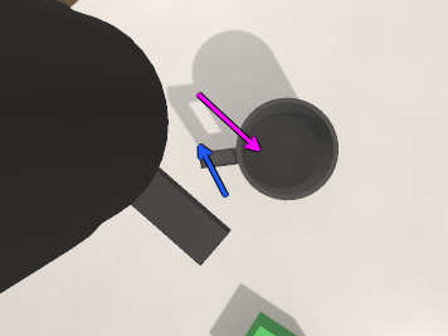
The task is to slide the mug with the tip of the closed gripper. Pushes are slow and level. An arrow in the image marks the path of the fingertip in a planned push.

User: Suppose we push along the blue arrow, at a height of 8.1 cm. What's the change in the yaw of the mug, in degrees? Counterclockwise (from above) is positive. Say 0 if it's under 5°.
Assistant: -22
